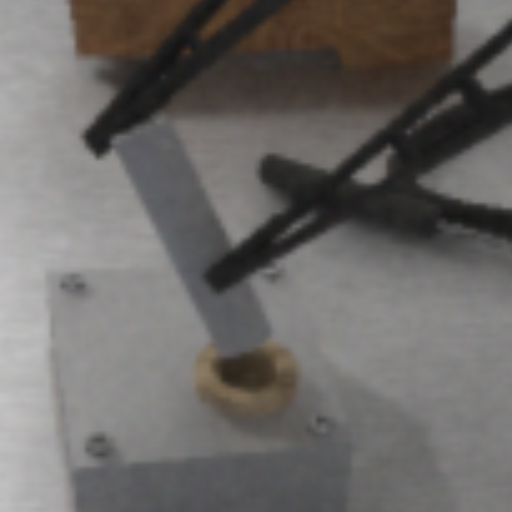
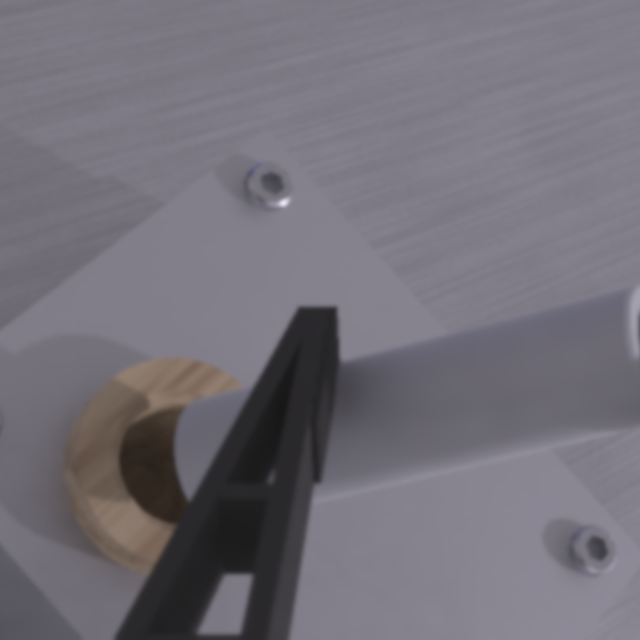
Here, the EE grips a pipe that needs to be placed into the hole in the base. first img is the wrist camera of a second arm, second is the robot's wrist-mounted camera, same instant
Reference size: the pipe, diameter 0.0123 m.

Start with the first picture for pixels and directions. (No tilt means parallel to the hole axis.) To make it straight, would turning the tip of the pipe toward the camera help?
No

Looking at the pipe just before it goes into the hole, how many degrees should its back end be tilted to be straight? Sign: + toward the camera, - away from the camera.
+20.6°

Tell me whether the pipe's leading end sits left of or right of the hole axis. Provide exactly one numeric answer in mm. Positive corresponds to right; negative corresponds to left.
-0.2

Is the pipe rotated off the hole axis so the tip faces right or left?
right

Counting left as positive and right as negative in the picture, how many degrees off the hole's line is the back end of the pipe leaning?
27.0°

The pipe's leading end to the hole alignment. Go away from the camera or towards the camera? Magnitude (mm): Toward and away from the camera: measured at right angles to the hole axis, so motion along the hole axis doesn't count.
towards, 2.0 mm
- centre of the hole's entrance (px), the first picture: (246, 367)
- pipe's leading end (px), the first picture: (246, 343)
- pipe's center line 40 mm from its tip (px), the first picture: (156, 161)
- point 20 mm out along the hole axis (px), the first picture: (249, 287)
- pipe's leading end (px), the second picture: (212, 460)
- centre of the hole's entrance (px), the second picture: (183, 460)
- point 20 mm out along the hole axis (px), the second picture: (261, 391)
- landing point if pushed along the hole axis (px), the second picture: (194, 476)
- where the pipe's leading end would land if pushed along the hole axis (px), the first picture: (246, 361)
